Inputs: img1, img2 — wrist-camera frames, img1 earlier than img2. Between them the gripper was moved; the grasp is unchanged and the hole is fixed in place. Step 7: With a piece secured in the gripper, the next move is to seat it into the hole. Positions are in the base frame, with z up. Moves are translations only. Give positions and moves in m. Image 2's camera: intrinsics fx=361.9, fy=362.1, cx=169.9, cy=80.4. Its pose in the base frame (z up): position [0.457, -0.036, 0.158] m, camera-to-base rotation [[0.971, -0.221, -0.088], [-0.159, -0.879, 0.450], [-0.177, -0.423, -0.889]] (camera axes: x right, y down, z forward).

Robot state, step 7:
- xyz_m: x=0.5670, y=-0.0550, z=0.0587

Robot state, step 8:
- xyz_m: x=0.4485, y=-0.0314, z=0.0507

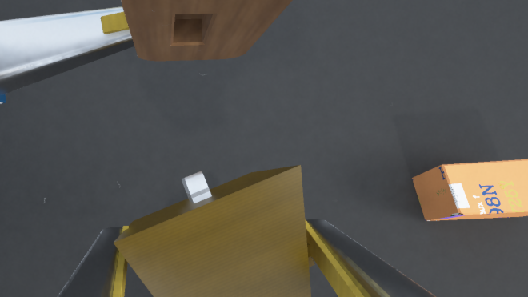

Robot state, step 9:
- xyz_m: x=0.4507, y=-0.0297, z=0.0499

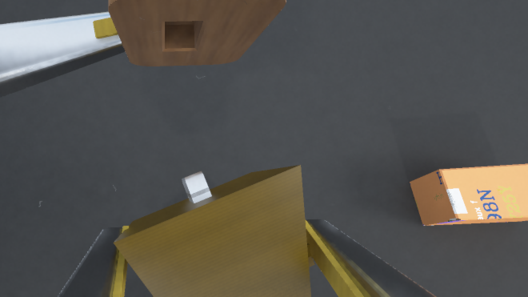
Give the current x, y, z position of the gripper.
x=0.4507, y=-0.0297, z=0.0499
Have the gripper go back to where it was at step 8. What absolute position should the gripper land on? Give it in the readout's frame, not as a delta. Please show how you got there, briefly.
Now at x=0.4507, y=-0.0297, z=0.0499
Move by x=-0.0022, y=-0.0017, z=0.0008
x: 0.4507 - 0.0022 = 0.4485
y: -0.0297 - 0.0017 = -0.0314
z: 0.0499 + 0.0008 = 0.0507
So: x=0.4485, y=-0.0314, z=0.0507
